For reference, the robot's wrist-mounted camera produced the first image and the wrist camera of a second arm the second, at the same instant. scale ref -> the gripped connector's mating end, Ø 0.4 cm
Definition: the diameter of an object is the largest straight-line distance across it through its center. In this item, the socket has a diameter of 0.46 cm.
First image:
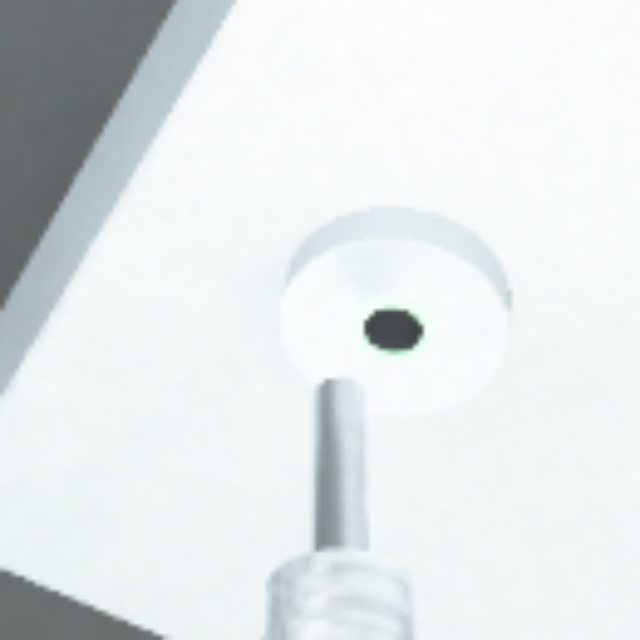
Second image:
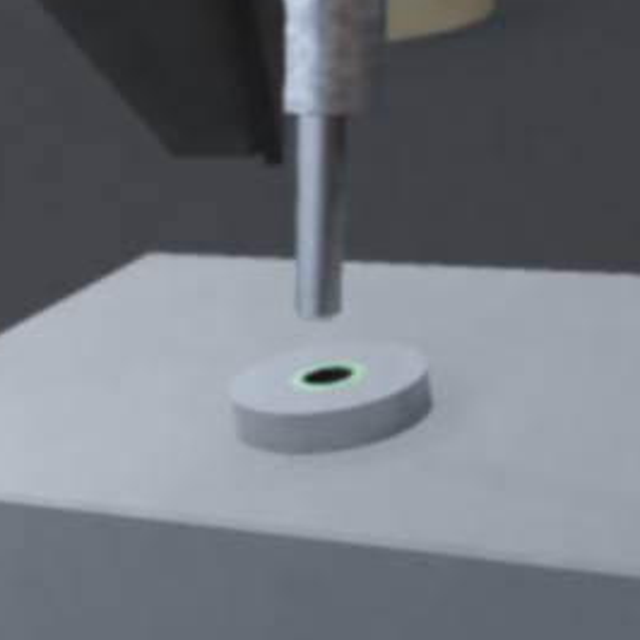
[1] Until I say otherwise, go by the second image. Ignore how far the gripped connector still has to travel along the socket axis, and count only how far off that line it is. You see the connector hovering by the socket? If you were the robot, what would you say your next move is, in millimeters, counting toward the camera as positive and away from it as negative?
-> -3 mm
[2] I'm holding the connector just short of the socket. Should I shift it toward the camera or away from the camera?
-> I should shift it away from the camera.
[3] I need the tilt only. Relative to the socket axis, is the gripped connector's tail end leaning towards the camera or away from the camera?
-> Away
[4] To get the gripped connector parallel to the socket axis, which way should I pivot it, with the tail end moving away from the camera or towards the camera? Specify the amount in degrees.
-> 5° towards
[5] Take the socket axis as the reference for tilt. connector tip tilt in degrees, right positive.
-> -10
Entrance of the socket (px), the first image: (393, 330)
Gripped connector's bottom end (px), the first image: (340, 388)
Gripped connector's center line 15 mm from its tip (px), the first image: (340, 554)
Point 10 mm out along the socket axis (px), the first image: (382, 419)
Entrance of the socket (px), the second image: (328, 376)
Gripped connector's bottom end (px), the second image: (317, 317)
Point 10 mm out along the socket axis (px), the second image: (311, 267)
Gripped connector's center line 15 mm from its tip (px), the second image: (321, 141)
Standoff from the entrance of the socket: 0.7 cm
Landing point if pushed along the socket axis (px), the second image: (329, 389)
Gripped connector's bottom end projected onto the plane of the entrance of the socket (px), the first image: (348, 330)
